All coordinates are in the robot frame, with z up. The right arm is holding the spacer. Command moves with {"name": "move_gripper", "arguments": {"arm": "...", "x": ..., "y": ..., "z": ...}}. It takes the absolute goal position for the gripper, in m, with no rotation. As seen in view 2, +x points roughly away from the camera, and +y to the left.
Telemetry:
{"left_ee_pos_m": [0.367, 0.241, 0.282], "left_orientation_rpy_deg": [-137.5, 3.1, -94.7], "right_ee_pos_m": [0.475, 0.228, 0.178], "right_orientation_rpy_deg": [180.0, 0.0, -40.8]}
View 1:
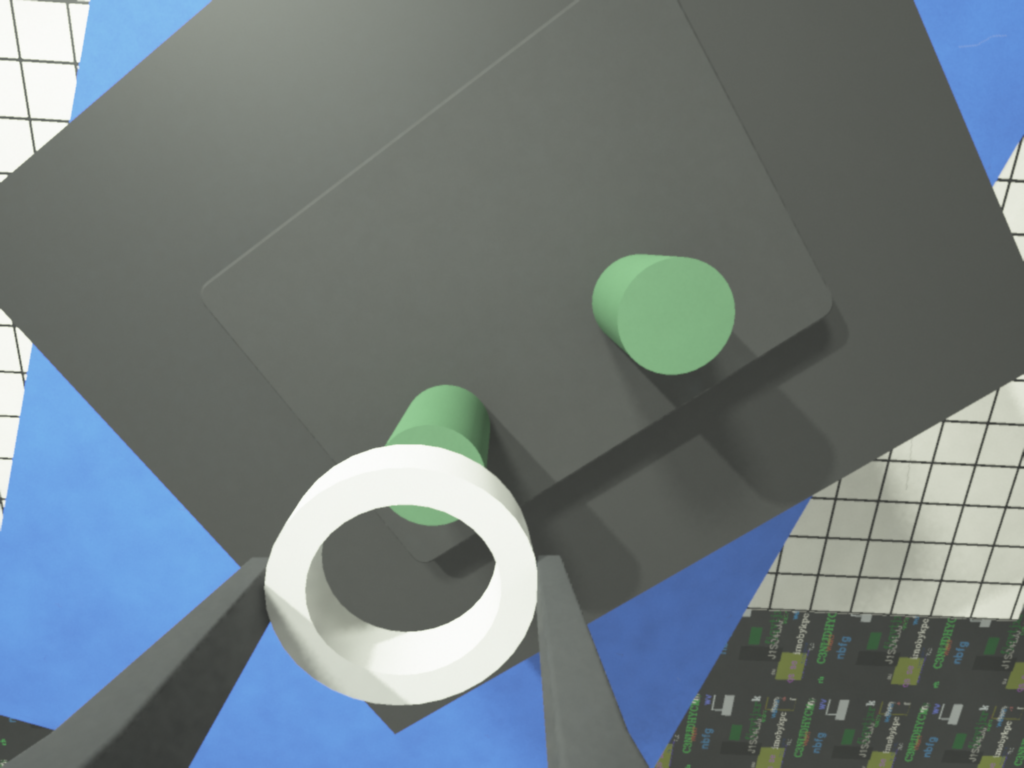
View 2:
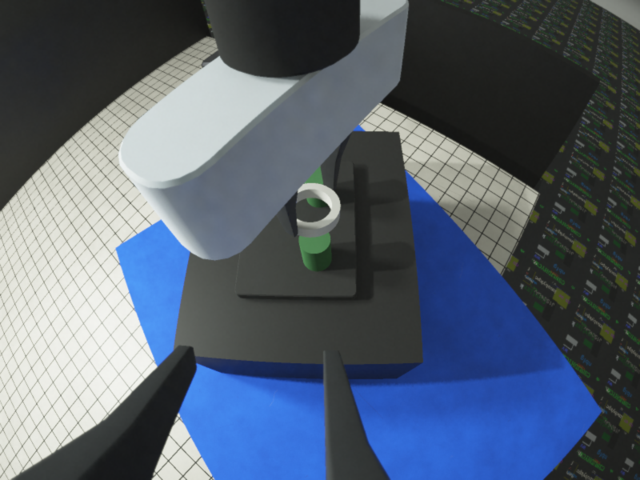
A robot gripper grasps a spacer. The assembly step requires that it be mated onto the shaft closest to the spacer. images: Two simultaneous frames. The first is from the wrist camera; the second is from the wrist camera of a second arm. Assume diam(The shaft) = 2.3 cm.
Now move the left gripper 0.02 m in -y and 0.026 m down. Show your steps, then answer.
Now at [0.367, 0.241, 0.282]
Move by [0.000, -0.020, -0.026]
x: 0.367 + 0.000 = 0.367
y: 0.241 - 0.020 = 0.221
z: 0.282 - 0.026 = 0.256
Final answer: {"name": "move_gripper", "arguments": {"arm": "left", "x": 0.367, "y": 0.221, "z": 0.256}}
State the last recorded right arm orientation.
[180.0, 0.0, -40.8]
